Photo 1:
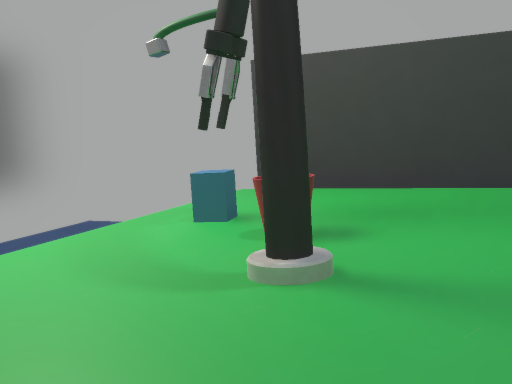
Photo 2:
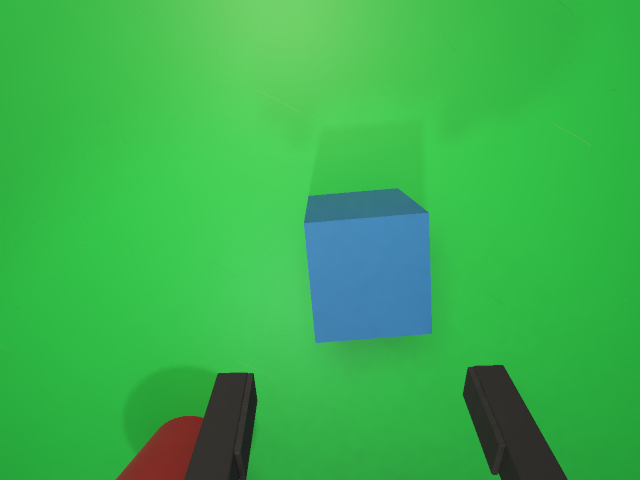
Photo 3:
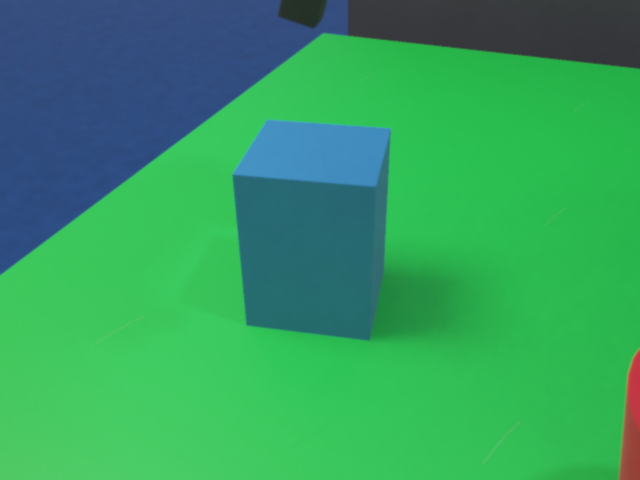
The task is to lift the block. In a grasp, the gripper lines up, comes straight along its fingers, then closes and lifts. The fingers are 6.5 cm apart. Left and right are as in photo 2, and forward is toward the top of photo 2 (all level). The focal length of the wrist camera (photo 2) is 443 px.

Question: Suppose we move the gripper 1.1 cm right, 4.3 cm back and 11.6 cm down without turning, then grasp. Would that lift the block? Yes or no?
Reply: No
